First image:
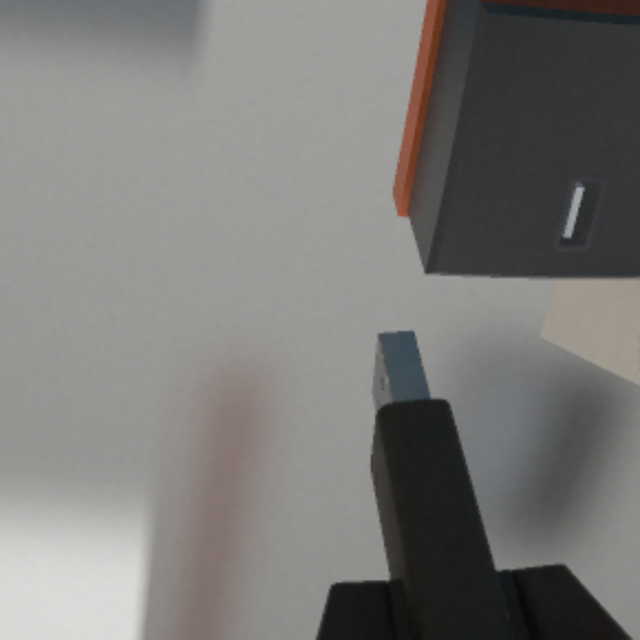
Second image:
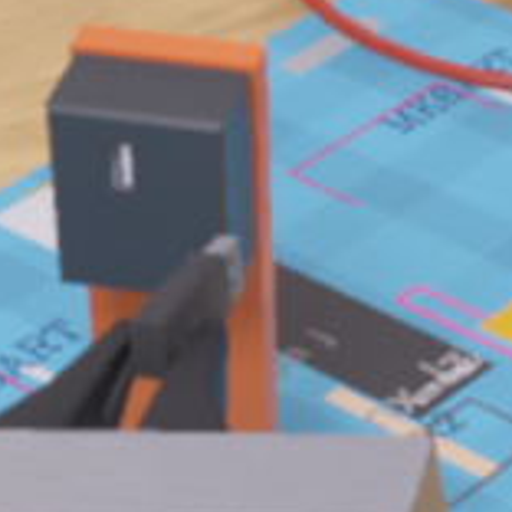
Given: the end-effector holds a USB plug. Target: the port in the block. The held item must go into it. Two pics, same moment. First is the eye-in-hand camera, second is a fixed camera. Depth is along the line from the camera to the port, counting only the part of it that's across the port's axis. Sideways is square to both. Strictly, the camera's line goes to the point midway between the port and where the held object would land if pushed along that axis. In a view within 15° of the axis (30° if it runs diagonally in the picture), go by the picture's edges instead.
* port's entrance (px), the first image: [580, 214]
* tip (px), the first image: [392, 361]
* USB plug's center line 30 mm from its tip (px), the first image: [436, 559]
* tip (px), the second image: [231, 262]
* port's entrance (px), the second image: [121, 167]
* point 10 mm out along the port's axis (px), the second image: [109, 190]
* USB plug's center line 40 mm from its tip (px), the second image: [165, 334]
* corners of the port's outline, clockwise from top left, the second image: [109, 142], [130, 144], [133, 191], [112, 189]
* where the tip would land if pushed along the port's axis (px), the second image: [274, 171]
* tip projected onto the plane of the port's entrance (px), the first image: [366, 222]
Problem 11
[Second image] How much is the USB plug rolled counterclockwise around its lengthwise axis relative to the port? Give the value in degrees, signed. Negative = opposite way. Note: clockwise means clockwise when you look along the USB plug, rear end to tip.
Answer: +8
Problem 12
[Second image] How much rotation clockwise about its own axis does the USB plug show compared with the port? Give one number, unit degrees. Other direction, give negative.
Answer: -8
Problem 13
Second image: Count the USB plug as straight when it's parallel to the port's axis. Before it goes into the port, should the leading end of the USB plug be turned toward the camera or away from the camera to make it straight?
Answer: toward
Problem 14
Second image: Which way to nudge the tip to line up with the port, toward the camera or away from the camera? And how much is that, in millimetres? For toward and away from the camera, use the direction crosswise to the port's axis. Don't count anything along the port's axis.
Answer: away, 18.3 mm
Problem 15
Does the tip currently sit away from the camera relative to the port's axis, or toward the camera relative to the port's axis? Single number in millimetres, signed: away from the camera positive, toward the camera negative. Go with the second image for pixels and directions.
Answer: -18.3
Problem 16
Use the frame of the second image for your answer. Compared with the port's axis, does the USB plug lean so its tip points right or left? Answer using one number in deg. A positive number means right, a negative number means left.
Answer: +9
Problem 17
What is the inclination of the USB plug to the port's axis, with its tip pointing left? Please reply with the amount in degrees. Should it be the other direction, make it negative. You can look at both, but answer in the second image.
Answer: -9
